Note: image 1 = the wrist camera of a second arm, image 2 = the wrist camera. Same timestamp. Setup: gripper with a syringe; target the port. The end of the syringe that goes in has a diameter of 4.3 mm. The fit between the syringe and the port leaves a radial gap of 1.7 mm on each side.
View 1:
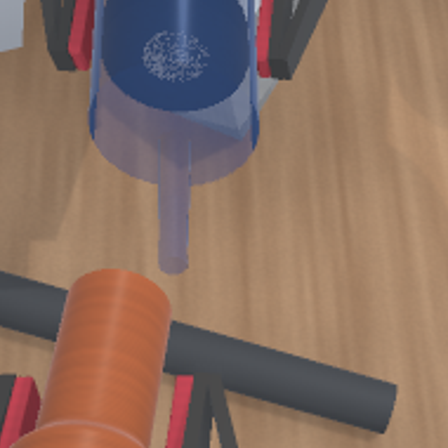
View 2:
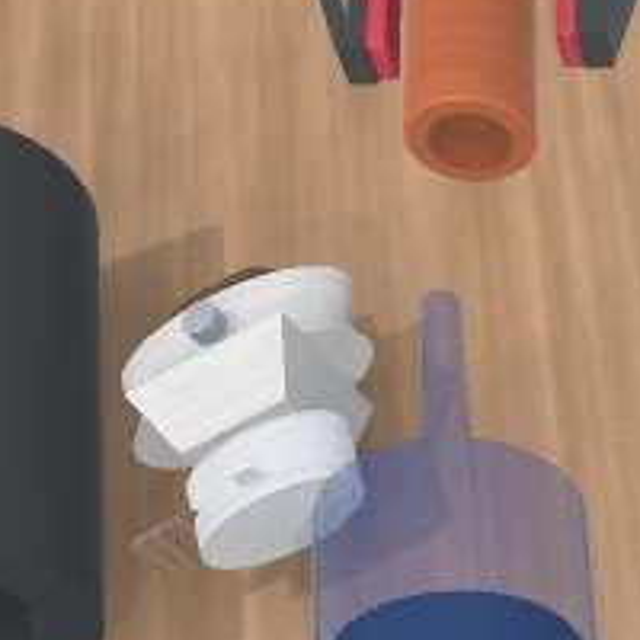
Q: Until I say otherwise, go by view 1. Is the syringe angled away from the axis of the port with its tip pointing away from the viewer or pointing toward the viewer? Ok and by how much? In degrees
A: 6° away
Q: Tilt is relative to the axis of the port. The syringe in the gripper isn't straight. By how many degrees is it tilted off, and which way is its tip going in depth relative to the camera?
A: 6°, tip away from the camera
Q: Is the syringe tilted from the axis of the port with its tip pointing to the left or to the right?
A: right
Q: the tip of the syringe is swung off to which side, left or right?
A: right
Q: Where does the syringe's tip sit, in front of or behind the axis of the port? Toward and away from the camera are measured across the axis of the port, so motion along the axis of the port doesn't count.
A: behind
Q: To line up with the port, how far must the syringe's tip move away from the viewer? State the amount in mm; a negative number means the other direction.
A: -4
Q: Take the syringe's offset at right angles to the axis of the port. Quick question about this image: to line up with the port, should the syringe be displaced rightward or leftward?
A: It should be displaced leftward.
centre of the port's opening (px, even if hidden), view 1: (120, 305)
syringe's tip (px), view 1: (173, 265)
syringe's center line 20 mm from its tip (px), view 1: (174, 149)
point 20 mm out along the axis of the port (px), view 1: (142, 194)
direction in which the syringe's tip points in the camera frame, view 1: [0.09, 0.84, -0.53]
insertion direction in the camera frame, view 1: [0.01, 0.76, -0.65]
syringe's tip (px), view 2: (440, 302)
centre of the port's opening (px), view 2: (470, 142)
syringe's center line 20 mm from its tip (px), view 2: (449, 481)
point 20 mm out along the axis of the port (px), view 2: (469, 336)
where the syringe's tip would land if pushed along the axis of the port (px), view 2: (441, 183)
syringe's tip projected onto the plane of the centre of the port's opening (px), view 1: (160, 338)
